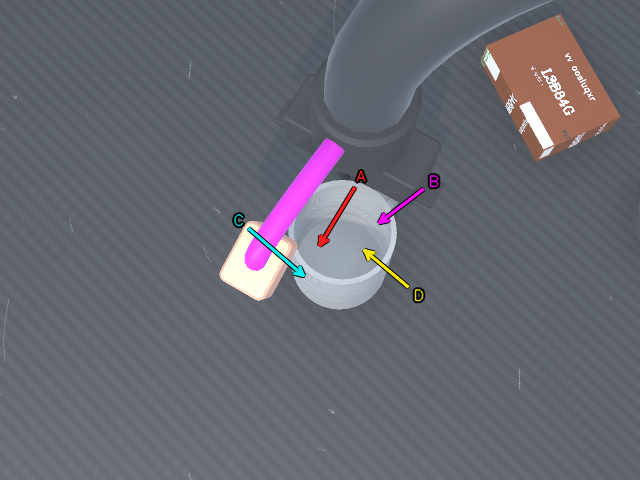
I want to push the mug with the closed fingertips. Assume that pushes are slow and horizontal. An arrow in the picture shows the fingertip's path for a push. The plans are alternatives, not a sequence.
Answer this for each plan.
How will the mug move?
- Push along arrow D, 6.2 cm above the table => It slides along with almost no turn.
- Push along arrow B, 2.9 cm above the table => It slides along with almost no turn.
